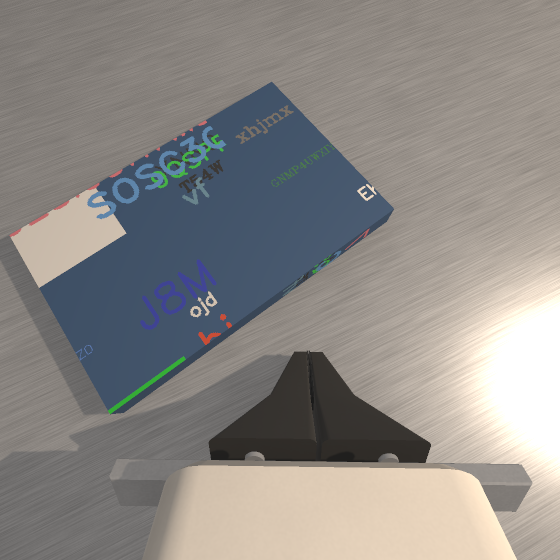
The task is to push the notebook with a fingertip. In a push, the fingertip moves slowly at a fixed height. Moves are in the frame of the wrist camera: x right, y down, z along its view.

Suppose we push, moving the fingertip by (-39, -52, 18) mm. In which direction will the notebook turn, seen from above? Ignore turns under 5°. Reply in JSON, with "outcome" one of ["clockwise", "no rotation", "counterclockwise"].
{"outcome": "no rotation"}

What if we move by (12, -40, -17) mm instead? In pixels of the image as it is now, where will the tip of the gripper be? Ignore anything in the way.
(346, 257)
